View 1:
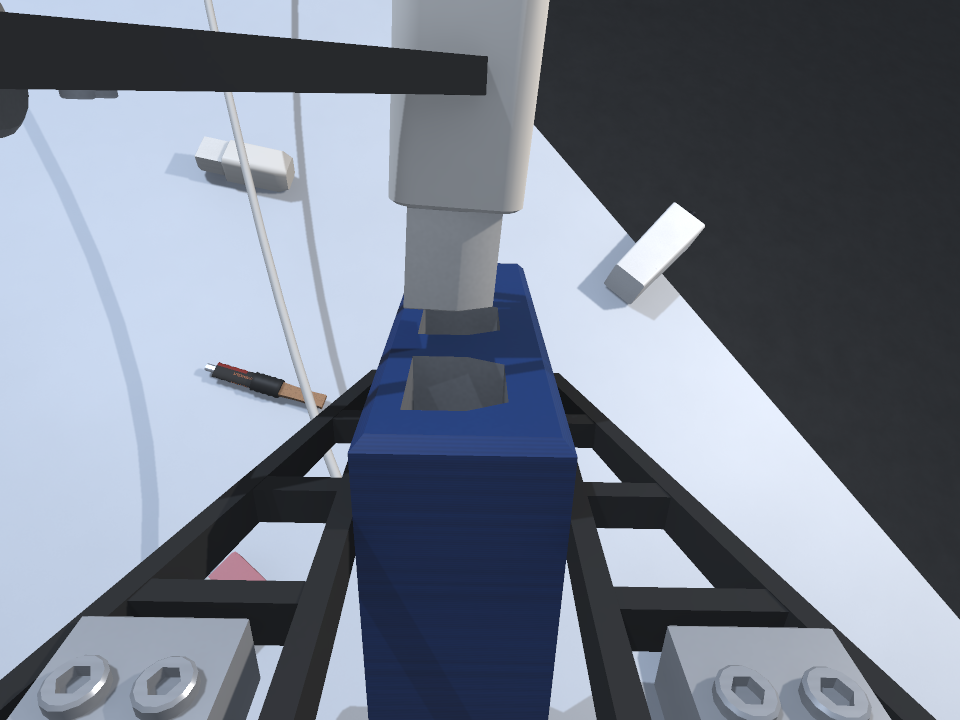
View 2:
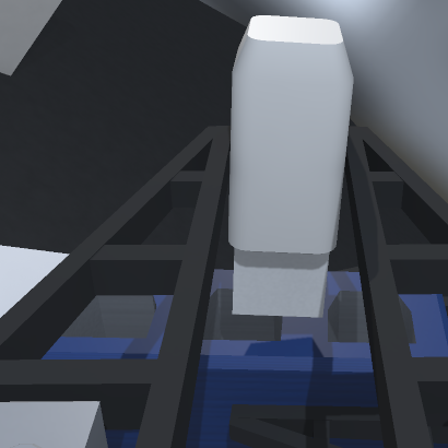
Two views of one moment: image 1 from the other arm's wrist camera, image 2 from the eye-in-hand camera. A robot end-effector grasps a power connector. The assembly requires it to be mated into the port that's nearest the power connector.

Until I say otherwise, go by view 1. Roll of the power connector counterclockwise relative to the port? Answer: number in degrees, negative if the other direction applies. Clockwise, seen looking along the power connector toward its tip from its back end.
+3
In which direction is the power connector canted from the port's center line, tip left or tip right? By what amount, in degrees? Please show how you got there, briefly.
Tip at (448, 291)
30 mm back along its center line: (462, 104)
If it were straight, that would be at (449, 102)
The difference has a component of 12.8 px right
At about 6.64 px/mm, that's 12.8 / 6.64 = 1.9 mm
Its back end leans asin(1.9 / 30) = 4° that way, so its tip points left
Final answer: Left, 4°
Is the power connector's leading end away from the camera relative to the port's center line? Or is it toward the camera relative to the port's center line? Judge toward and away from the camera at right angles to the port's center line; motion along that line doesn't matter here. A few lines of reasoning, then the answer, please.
View 1: tip at (448, 291), port at (460, 317)
View 2: tip at (278, 292), port at (241, 313)
Let g be the gap along the axis, d the offset away from view 1's camera, and s the offset to the right in view 1
s ≈ -2.2 mm
In view 1 it looks 4.5 mm out along the axis: 0.94 g + 0.35 d = 4.5
In view 2 it looks 7.7 mm across the axis (right is positive): -0.99 d + 0.14 s = 7.7
Solving: g = 7.8 mm, d = -8.1 mm
Final answer: Toward
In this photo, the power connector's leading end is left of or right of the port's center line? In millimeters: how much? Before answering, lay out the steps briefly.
Tip at (448, 291), port at (460, 317)
Gap along the axis ≈ 7.8 mm
Pushed straight in, it lands at (448, 333)
Its miss has a component of 12.0 px left
Scale that way ≈ 5.4 px/mm
Offset = 12.0 / 5.4 = 2.2 mm
Final answer: Left, 2.2 mm
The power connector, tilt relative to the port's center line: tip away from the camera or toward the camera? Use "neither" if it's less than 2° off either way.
Away
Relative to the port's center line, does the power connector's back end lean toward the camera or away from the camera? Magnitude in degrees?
Toward, 4°
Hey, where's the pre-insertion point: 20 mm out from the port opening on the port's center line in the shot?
(461, 211)
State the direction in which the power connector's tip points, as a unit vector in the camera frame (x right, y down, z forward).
[-0.09, 0.88, 0.47]
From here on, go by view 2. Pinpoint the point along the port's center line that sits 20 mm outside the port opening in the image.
(236, 237)
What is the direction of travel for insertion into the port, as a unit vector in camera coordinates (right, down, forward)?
[0.00, 0.89, 0.45]
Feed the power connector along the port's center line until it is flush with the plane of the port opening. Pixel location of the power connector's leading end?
(279, 321)
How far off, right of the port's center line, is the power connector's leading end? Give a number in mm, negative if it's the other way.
+7.9
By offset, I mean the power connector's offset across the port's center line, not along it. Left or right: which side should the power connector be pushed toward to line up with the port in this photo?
left
